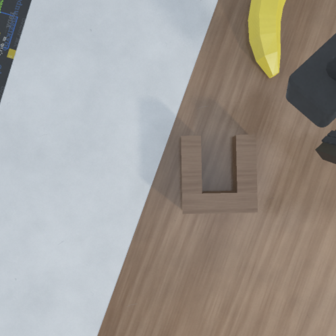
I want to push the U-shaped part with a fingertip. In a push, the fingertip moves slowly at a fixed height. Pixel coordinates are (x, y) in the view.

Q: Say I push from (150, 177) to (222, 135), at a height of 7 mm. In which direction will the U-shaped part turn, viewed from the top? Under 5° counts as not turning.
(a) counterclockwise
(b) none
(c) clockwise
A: c
